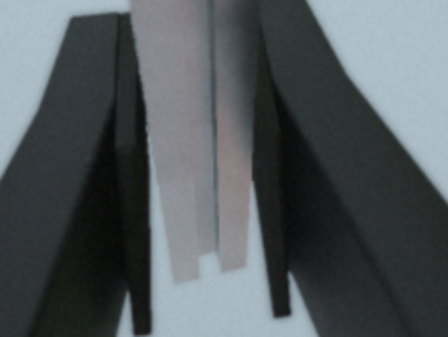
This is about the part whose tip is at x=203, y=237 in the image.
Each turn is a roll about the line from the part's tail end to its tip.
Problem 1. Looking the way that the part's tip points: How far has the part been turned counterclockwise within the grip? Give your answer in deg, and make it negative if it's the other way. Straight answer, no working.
6
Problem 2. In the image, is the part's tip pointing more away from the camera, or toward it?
Away
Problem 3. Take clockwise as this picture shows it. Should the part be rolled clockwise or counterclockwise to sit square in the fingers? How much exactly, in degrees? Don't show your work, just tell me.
Clockwise, 6 deg
